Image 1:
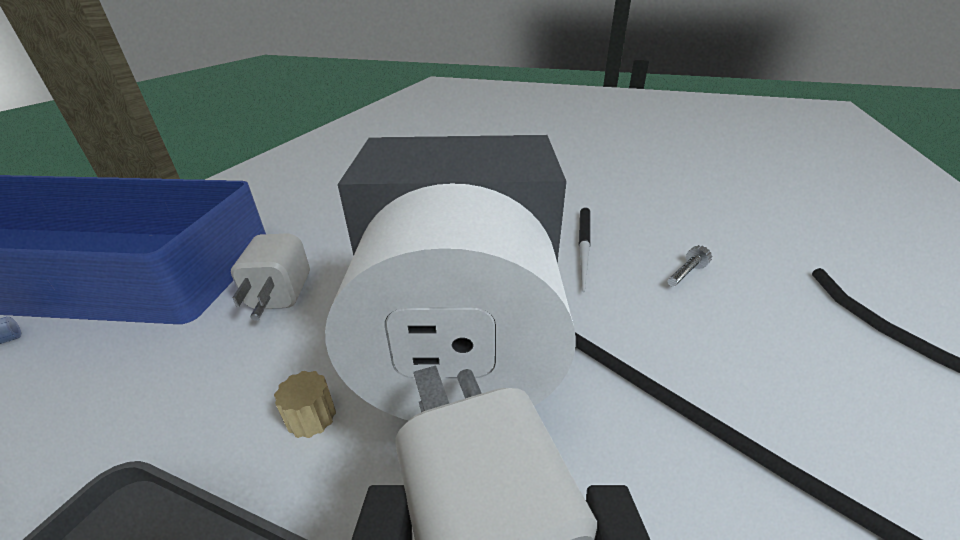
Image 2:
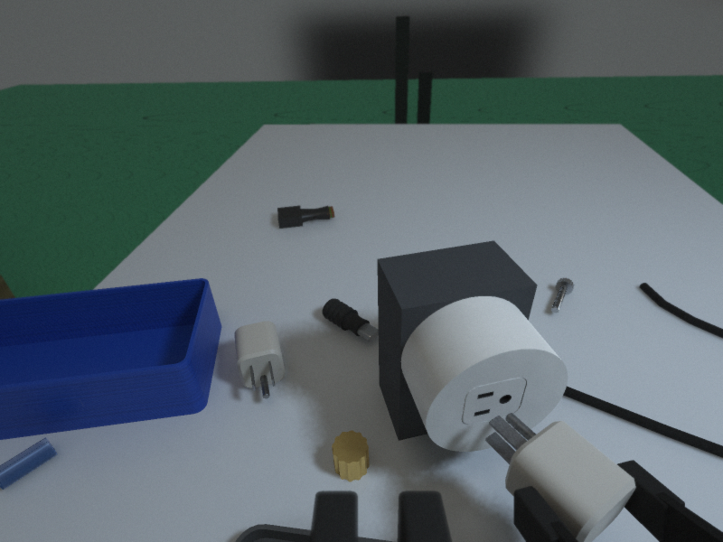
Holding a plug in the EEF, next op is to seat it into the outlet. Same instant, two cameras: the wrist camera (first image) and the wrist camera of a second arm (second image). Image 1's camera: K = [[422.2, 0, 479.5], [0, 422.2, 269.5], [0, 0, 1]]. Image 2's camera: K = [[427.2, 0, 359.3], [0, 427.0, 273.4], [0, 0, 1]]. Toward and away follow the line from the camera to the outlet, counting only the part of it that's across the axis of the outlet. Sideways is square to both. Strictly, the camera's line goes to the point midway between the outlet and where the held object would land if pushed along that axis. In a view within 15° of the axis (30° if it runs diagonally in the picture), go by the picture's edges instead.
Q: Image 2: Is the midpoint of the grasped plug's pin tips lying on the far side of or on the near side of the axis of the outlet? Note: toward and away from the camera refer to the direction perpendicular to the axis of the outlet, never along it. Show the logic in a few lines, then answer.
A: Image 2: tip at [499, 422], outlet at [493, 401]
Image 1: tip at [444, 379], outlet at [442, 345]
Let g be the gap along the axis, d the offset away from image 2's camera, and s the offset to the right in image 2
s ≈ -2.6 mm
In image 2 it looks 8.9 mm out along the axis: 0.86 g + 0.52 d = 8.9
In image 1 it looks 1.7 mm across the axis (right is positive): 0.57 d + 0.82 s = 1.7
Solving: g = 6.3 mm, d = 6.7 mm
Answer: far side
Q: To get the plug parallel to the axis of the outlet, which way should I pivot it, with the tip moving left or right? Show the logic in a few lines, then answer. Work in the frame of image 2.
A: Tip at [499, 422]
50 mm back along its center line: [598, 514]
If it were straight, that would be at [564, 533]
The difference has a component of 39.8 px right
At about 2.67 px/mm, that's 39.8 / 2.67 = 14.9 mm
Its back end leans asin(14.9 / 50) = 17° that way, so its tip points left
Answer: right
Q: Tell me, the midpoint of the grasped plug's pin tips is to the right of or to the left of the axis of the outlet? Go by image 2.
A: left
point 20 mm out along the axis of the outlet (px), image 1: [436, 404]
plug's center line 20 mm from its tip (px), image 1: [466, 439]
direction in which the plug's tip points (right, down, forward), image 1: [-0.33, -0.54, 0.77]
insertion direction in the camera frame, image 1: [0.00, -0.58, 0.82]
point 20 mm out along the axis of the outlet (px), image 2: [515, 438]
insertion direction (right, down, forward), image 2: [-0.22, -0.55, 0.80]
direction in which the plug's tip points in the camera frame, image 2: [-0.54, -0.47, 0.70]
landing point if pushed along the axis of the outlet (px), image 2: [493, 411]
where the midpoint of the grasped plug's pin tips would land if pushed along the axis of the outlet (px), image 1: [446, 362]
